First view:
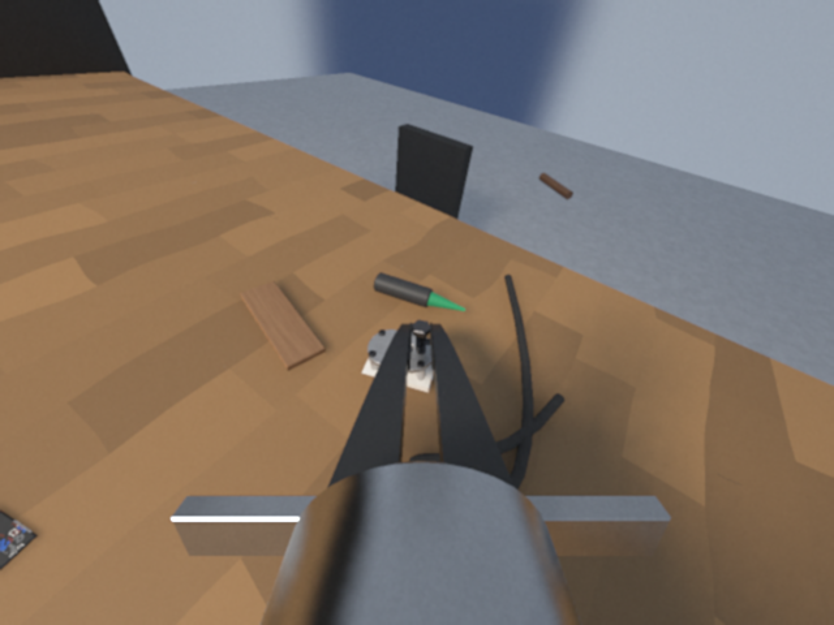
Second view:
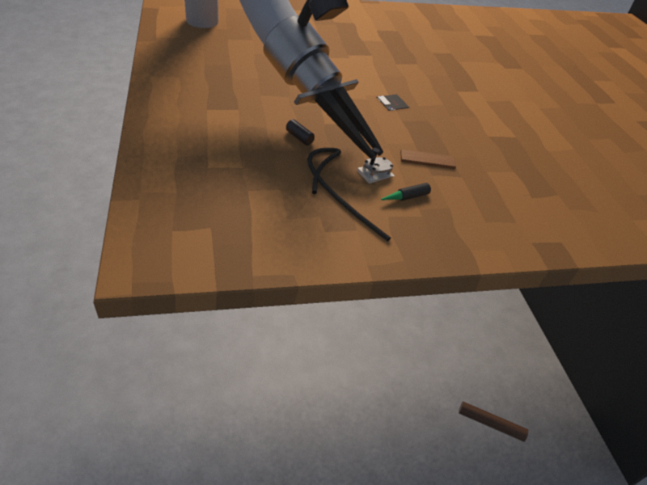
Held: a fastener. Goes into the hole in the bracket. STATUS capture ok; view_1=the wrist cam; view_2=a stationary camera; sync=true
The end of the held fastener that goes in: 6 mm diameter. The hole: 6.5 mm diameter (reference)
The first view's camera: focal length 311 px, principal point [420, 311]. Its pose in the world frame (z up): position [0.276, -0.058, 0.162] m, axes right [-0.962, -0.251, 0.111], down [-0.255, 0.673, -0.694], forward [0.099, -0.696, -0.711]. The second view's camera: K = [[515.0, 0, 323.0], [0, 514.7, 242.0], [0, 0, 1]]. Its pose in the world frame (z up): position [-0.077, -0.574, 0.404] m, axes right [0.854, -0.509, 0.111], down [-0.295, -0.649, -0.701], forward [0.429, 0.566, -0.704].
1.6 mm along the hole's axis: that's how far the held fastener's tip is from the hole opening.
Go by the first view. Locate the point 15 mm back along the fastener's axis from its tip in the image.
[421, 333]

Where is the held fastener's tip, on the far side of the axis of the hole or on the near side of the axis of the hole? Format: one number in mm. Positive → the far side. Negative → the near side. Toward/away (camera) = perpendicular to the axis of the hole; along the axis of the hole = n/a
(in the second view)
-4.7

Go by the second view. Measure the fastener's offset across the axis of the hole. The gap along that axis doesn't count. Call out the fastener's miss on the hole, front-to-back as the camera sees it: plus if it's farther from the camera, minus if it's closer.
-4.7 mm

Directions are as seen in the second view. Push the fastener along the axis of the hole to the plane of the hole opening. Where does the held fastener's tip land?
[371, 165]

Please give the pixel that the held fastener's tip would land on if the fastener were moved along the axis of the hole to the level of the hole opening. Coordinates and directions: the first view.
[421, 352]

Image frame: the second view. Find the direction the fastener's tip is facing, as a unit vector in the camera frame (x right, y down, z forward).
[-0.21, 0.73, 0.65]

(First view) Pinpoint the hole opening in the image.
[408, 348]

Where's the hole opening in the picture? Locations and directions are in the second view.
[376, 164]

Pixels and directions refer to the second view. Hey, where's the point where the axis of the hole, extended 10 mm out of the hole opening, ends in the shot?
[379, 158]

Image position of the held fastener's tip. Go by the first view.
[421, 351]

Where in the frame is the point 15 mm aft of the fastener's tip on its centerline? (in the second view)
[374, 154]

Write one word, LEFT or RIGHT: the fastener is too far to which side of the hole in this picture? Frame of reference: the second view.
LEFT

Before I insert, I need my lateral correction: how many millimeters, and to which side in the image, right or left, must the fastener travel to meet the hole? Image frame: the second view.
6.9 mm, right

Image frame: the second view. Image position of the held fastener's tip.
[371, 164]
